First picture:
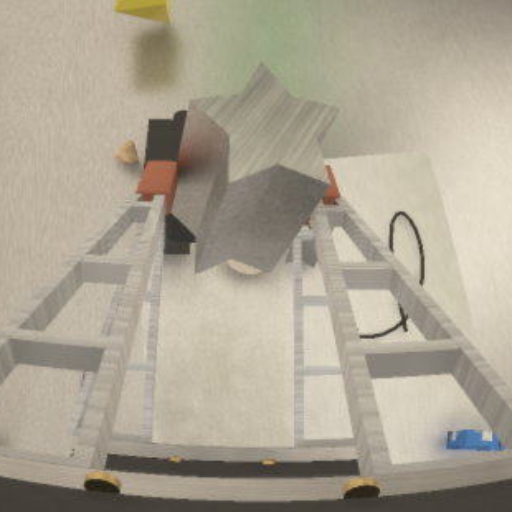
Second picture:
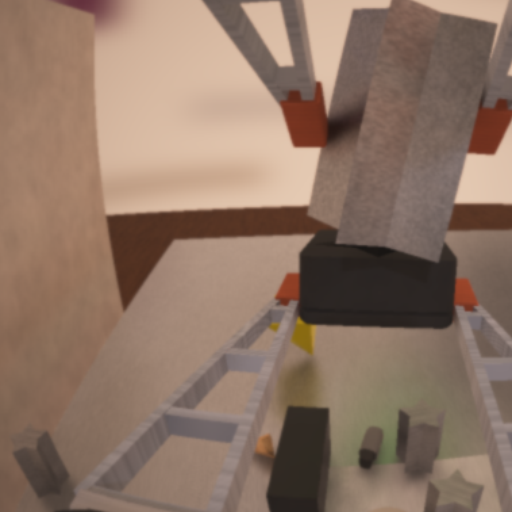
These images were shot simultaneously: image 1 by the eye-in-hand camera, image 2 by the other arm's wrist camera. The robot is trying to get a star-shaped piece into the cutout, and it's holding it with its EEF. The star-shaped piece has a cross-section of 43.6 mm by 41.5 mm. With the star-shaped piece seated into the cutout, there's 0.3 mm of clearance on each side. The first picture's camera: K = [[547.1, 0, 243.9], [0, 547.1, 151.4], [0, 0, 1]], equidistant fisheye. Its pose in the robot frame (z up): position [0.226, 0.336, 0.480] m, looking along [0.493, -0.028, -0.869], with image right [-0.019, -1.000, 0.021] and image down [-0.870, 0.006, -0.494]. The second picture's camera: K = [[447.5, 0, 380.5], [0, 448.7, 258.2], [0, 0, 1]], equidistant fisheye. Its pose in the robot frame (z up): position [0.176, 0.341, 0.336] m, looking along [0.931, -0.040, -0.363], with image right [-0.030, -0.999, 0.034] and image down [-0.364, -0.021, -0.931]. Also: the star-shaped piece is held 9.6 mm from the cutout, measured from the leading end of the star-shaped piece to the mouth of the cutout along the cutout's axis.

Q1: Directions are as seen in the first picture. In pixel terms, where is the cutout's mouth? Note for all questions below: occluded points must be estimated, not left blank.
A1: (230, 159)
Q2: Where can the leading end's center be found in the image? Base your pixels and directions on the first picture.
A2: (227, 227)
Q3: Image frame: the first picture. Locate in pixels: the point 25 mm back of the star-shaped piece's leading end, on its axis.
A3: (242, 193)
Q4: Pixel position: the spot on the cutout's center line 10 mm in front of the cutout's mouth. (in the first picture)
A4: (230, 144)
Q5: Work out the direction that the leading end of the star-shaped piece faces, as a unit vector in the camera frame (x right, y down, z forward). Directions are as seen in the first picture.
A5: [-0.21, 0.55, 0.81]
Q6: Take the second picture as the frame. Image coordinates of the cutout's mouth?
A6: (378, 242)
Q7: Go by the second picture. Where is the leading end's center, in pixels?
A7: (379, 234)
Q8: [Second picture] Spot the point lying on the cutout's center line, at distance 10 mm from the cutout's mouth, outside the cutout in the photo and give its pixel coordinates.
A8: (379, 216)
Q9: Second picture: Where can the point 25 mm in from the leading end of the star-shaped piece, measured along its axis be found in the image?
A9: (399, 150)
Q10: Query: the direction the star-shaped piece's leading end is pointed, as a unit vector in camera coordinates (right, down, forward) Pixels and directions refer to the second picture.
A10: [-0.22, 0.93, 0.28]
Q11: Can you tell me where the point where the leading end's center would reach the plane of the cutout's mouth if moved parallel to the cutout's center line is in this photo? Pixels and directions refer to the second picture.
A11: (378, 266)
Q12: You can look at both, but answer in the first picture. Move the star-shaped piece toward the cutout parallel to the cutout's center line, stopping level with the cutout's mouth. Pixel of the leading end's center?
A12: (228, 239)
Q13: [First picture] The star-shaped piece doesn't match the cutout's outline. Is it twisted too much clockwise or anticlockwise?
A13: clockwise
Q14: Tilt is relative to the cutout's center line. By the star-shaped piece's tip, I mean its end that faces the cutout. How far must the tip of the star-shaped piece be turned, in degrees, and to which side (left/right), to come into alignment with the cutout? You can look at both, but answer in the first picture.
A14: 11 degrees, right
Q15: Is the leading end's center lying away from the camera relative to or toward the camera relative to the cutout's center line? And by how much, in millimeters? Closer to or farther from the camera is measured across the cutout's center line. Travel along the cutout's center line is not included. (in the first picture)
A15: 38 mm toward
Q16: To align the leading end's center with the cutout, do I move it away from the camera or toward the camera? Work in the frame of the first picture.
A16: away
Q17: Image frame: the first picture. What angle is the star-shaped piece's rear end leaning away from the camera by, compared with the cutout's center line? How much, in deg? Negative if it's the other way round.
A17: -4
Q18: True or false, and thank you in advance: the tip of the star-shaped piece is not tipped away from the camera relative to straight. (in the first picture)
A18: False
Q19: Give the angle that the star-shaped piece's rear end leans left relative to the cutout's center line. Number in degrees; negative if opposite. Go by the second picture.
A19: -11
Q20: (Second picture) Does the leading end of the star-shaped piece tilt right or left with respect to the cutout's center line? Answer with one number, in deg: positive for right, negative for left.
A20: -11
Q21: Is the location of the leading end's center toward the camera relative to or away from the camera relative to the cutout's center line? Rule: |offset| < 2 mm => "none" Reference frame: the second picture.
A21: toward
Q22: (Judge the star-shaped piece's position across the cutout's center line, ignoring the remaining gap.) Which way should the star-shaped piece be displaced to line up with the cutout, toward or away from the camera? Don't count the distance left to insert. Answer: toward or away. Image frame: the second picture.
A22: away
